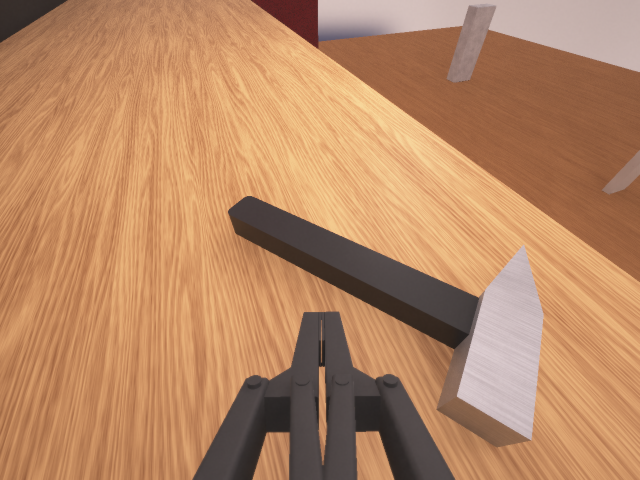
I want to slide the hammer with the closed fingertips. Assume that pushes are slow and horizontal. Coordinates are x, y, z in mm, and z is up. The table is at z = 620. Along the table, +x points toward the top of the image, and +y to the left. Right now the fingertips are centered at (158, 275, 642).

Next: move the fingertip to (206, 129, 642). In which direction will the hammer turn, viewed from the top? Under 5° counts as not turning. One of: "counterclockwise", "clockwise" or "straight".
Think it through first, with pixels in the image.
The push goes from (321, 323) to (554, 249).
In the image, it goes mostly right.
The center of mass is at (475, 330). Projected to the push's height, it's at (482, 323).
The push's line passes above the center of mass.
Pushing right, above the center of mass, turns it clockwise.
Answer: clockwise
